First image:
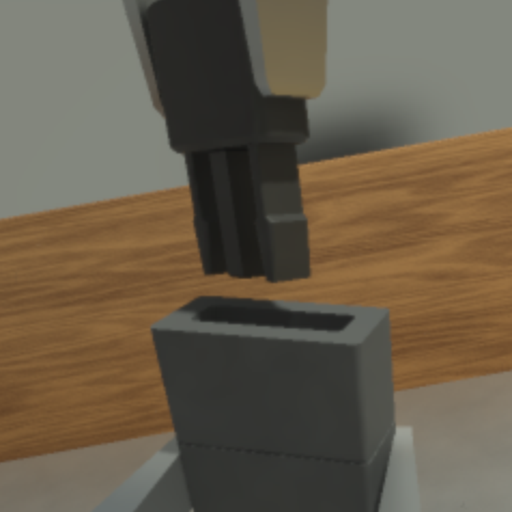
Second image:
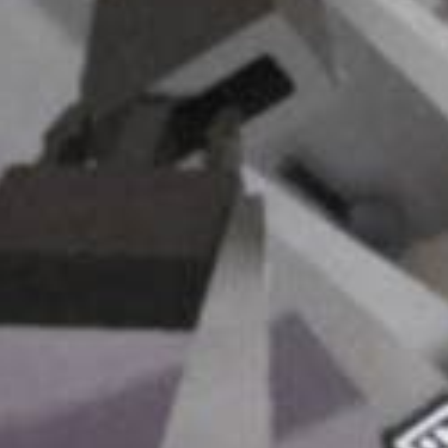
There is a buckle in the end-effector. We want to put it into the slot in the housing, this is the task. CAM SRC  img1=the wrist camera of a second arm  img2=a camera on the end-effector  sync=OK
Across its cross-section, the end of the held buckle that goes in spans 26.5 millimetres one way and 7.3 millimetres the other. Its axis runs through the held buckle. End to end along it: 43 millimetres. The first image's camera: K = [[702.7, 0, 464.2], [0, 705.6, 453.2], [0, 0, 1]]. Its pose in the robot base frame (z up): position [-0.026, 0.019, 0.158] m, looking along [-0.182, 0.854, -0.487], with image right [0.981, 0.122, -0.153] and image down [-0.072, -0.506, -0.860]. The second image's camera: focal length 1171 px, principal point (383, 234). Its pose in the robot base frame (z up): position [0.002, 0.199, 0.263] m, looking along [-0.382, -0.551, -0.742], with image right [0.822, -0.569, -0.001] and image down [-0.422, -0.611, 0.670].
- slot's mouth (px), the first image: (273, 317)
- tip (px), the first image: (255, 276)
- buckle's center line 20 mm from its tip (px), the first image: (237, 151)
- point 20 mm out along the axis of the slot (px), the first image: (256, 194)
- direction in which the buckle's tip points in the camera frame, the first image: [0.04, 0.93, 0.36]
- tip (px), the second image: (156, 128)
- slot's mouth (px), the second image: (207, 117)
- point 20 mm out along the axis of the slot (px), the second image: (208, 194)
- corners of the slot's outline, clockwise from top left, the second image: (115, 144), (268, 49), (300, 90), (149, 181)
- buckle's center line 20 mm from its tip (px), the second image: (127, 197)
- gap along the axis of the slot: 5.3 mm
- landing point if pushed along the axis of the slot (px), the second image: (157, 109)
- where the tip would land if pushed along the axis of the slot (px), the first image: (259, 305)

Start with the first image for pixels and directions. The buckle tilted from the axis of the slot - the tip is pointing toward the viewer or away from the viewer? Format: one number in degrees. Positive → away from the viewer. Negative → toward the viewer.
-10

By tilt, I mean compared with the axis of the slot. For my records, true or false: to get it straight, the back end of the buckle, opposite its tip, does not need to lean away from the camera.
True

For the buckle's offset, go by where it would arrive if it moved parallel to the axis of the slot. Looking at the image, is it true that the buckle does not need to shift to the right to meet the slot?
No

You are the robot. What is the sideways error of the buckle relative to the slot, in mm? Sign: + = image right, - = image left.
-2.0 mm

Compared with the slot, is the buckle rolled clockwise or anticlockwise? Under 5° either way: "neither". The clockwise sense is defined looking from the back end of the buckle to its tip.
clockwise

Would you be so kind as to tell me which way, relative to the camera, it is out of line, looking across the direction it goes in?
Away from the camera
